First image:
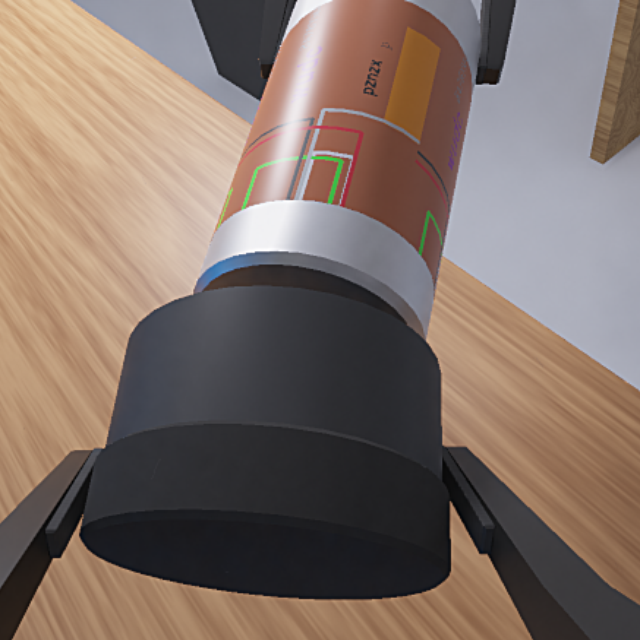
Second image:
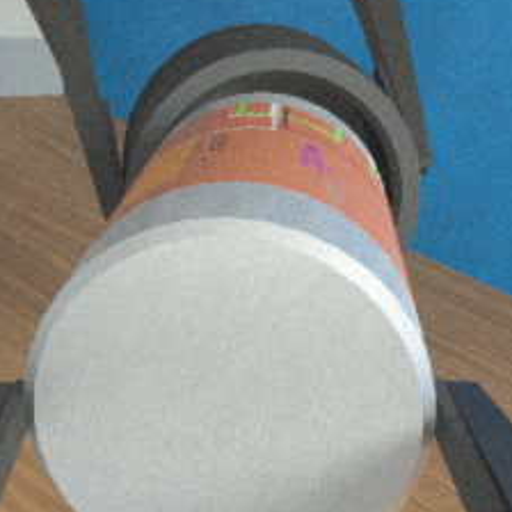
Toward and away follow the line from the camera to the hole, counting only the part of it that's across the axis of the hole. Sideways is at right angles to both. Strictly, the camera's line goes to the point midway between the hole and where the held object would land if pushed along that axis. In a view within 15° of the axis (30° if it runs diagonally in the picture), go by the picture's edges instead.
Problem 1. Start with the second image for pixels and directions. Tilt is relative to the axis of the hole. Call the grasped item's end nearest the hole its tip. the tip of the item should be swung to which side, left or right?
left
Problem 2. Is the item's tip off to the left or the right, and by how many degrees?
The right, 8°
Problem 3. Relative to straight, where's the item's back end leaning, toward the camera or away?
It's leaning toward the camera.
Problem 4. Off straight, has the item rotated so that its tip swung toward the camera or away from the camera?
Away from the camera
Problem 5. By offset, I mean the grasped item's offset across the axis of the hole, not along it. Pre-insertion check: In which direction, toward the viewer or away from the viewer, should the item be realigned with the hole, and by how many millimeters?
Away from the viewer, 2 mm
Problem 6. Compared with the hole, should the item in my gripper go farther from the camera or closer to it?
It should go farther from the camera.
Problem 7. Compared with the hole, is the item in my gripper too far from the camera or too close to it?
It's too close to the camera.
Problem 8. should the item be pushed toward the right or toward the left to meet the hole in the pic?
toward the right
